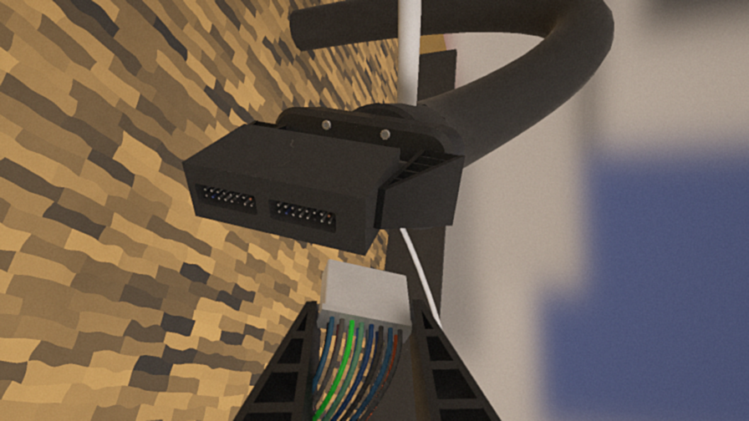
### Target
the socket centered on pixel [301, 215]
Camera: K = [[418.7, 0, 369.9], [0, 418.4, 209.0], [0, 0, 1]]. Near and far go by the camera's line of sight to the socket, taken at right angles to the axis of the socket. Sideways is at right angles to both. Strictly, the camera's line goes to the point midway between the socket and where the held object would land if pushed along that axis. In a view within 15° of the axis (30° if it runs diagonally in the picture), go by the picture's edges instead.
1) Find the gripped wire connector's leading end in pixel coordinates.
[364, 275]
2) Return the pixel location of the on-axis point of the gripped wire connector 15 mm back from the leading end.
[364, 312]
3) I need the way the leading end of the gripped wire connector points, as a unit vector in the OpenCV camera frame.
[-0.02, -0.63, 0.77]
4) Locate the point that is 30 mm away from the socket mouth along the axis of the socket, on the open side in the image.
[258, 265]
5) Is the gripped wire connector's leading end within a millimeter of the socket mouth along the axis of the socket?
No
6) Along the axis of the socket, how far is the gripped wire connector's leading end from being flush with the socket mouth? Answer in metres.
0.0158 m
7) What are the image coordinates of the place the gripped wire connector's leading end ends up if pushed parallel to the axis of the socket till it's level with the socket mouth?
[379, 247]
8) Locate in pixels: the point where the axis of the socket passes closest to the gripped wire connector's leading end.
[280, 240]
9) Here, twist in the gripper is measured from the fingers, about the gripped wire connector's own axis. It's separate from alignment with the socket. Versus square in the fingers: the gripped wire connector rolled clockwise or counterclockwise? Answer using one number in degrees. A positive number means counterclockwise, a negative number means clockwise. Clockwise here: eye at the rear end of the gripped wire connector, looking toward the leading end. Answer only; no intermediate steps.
-19
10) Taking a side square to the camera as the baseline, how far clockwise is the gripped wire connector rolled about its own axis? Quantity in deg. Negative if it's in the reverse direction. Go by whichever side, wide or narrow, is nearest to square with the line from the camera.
19
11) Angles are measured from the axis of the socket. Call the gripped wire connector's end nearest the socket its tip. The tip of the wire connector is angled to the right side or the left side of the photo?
It is angled to the left side.
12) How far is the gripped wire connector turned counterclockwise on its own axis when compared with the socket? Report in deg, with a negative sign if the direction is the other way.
-19
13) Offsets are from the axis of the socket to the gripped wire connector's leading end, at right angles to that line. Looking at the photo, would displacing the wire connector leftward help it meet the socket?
Yes
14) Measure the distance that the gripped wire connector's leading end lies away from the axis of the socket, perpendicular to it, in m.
0.0313
